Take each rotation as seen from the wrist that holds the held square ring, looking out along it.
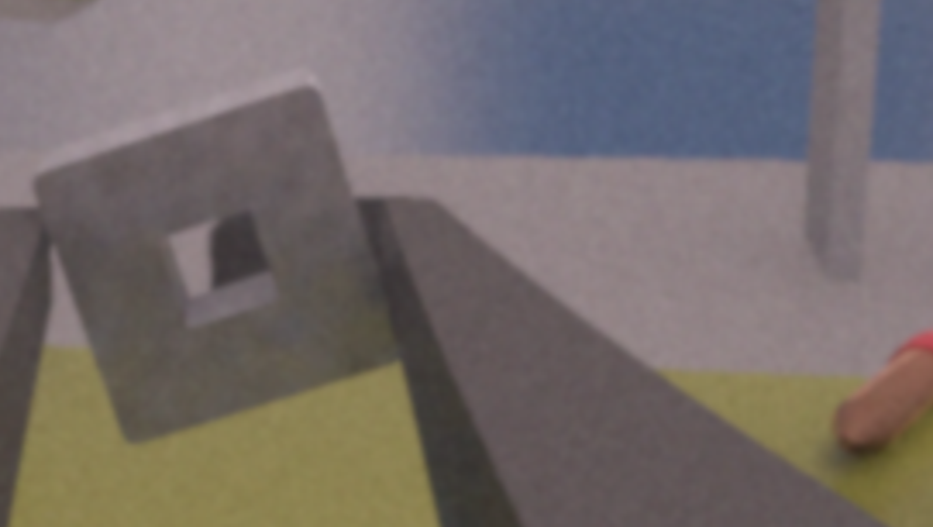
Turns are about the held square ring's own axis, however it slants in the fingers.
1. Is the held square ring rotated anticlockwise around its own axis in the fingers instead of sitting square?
yes
